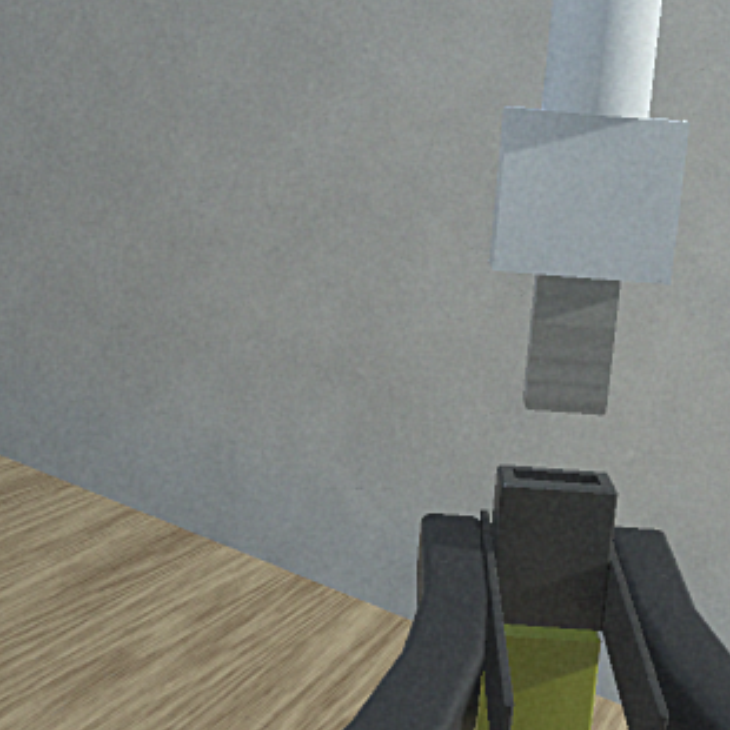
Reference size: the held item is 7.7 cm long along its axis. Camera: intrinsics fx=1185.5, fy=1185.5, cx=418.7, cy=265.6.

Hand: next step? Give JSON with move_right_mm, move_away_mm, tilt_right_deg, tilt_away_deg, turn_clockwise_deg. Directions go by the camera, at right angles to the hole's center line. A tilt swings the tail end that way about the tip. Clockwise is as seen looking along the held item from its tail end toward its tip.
{"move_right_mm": 0.0, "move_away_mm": 0.0, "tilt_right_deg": 0, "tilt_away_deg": 0, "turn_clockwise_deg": 0}
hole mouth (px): [556, 476]
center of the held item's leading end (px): [563, 409]
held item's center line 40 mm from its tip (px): [601, 46]
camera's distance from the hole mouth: 13.6 cm
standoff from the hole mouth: 8 mm
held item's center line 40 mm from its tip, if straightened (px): [601, 46]
